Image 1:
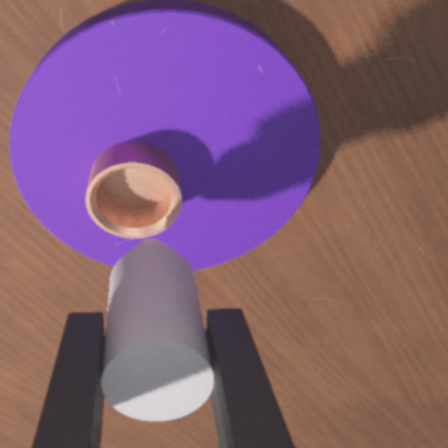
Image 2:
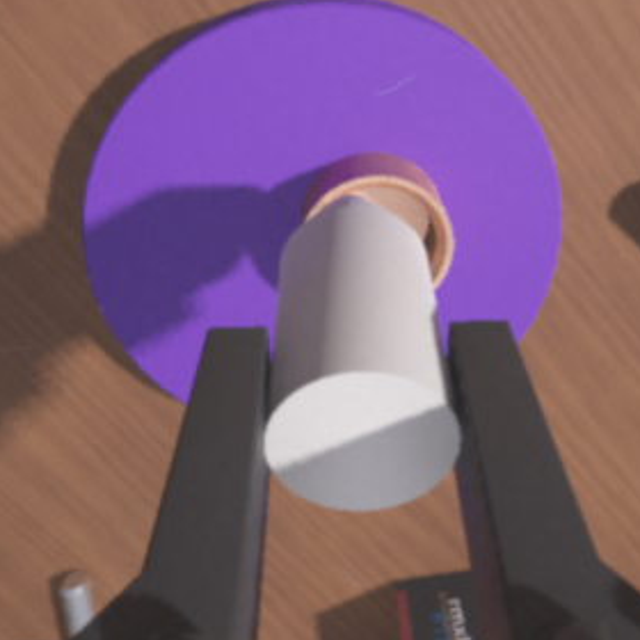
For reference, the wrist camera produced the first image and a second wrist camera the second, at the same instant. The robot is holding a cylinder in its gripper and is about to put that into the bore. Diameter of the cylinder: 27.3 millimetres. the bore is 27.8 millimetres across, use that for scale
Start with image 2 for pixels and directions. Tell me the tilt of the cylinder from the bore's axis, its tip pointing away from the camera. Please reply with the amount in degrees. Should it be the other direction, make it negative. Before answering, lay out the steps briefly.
If it were straight, the cylinder would be seen about 26° from end-on
It's seen about 35° from end-on
Its tail end leans 35 - 26 = 9° away from the camera, so its tip points toward the camera
Answer: -9
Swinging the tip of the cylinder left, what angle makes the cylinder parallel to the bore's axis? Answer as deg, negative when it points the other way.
3
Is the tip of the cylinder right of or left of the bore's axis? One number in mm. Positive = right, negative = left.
-4.3
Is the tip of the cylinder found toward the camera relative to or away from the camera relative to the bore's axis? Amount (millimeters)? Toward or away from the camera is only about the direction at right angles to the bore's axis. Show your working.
Image 2: tip at x=351, y=215, bore at x=376, y=247
Image 1: tip at x=151, y=250, bore at x=133, y=202
Let g be the gap along the axis, d the offset away from image 2's camera, and s the offset to the right in image 2
s ≈ -4.3 mm
In image 2 it looks -7.3 mm out along the axis: 0.48 g + 0.88 d + 0.02 s = -7.3
In image 1 it looks 16.7 mm out along the axis: 0.63 g - 0.76 d + 0.17 s = 16.7
Solving: g = 10.7 mm, d = -14.0 mm
Answer: 14.0 mm toward
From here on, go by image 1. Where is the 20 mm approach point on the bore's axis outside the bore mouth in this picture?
x=131, y=241
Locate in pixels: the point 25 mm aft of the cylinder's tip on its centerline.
x=153, y=299
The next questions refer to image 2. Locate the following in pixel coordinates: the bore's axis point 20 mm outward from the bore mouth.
x=386, y=297
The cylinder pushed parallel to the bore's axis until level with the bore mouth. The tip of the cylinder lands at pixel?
x=348, y=194
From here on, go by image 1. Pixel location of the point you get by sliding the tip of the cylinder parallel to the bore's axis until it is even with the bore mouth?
x=151, y=230
